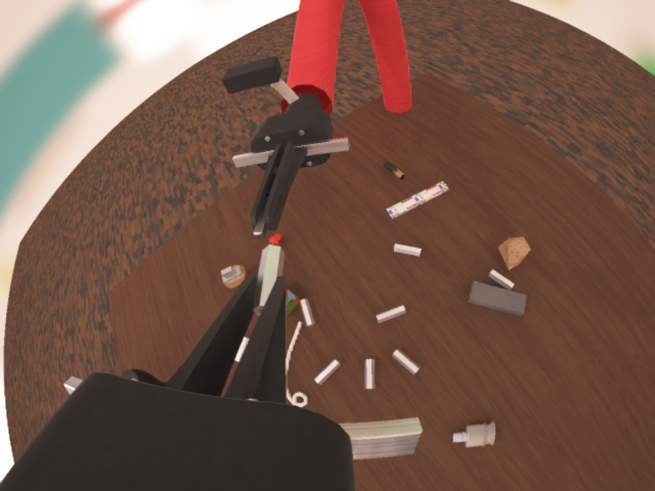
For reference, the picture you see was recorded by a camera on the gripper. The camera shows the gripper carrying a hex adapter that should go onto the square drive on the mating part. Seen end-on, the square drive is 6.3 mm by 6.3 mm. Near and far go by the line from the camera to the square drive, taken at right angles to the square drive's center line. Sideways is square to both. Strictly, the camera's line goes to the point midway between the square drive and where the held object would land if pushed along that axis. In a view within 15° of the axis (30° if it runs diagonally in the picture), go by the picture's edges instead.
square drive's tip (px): (258, 236)
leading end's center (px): (273, 251)
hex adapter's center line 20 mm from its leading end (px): (269, 276)
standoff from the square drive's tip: 0.9 cm
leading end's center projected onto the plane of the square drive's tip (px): (276, 240)
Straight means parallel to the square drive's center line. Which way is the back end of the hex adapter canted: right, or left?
It's canted right.
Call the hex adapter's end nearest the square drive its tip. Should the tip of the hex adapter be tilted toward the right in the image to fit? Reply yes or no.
yes
